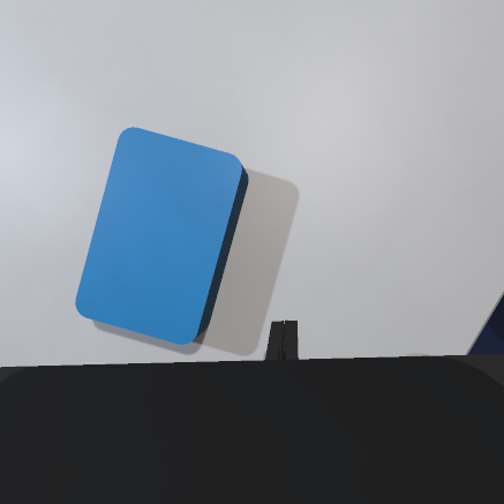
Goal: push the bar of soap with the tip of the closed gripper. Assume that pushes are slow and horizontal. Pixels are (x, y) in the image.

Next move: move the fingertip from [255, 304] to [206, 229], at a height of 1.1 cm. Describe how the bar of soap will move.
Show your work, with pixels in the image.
In the image, it goes mostly up.
The center of mass is at [167, 237].
The push's line passes right of the center of mass.
Pushing up, right of the center of mass, turns it counterclockwise.
Answer: It slides, and turns counterclockwise by about 20° (seen from above).
